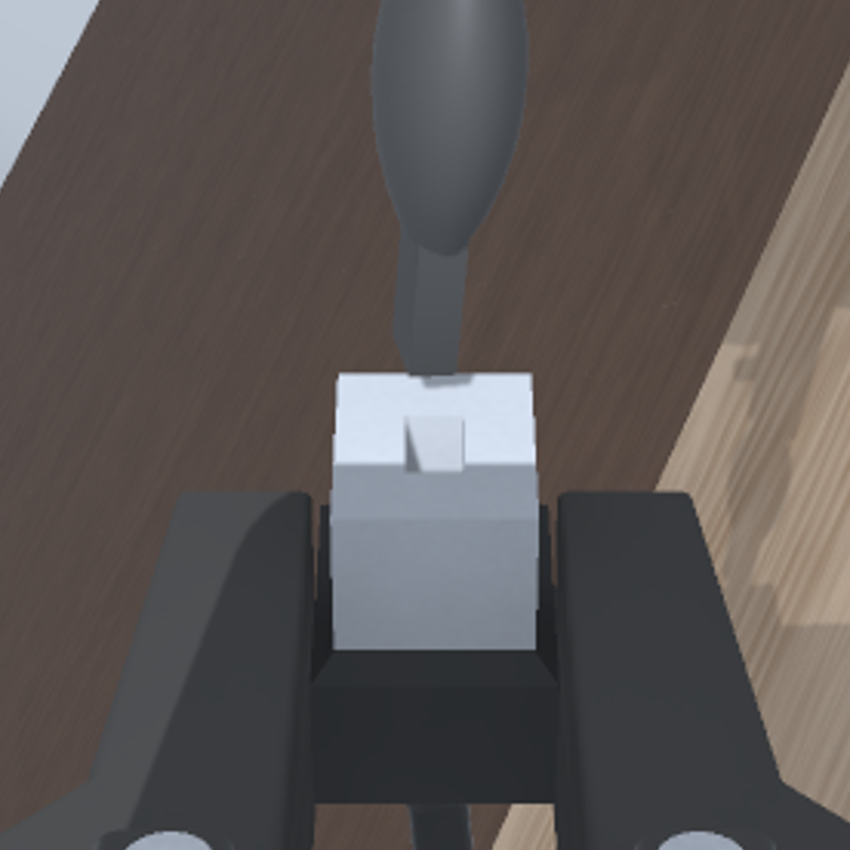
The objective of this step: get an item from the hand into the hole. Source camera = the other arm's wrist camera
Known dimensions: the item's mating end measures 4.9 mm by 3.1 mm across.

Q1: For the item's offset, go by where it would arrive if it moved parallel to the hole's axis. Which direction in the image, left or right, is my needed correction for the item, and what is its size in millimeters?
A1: Right, 0.7 mm

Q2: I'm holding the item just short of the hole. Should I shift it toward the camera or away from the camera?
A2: I should shift it toward the camera.

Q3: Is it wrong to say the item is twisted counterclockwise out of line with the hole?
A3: No

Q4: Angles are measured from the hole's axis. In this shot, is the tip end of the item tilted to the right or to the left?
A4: It's tilted to the left.

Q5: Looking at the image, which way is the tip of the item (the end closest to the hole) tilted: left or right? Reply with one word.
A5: left

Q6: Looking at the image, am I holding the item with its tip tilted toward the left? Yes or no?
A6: Yes

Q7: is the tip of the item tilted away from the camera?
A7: no
